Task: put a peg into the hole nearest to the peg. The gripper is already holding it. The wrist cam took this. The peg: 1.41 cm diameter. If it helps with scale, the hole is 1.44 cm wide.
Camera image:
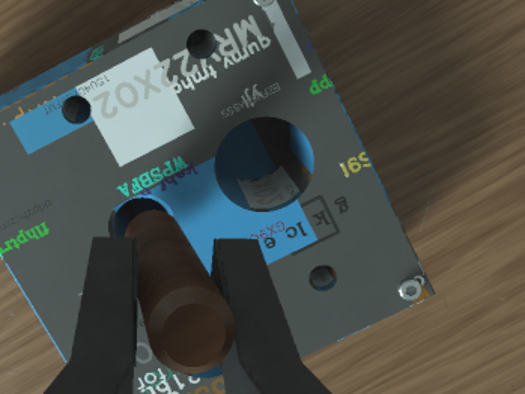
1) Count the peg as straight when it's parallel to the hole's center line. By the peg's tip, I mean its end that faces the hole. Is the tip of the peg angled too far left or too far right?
Too far left
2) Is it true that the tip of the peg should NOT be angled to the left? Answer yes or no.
yes
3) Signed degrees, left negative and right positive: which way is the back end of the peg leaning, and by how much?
+5°
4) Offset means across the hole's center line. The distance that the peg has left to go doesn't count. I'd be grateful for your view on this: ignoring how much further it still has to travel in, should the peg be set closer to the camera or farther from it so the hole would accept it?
closer
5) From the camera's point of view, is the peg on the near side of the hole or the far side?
The far side.
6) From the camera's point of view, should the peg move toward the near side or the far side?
Toward the near side.
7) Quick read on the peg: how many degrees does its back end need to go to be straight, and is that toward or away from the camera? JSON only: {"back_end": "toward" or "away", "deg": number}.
{"back_end": "away", "deg": 9}
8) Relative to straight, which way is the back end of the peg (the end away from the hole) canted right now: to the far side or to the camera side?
Camera side
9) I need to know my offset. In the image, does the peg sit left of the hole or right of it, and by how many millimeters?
Right of it, 2.4 mm
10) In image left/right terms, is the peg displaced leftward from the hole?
No
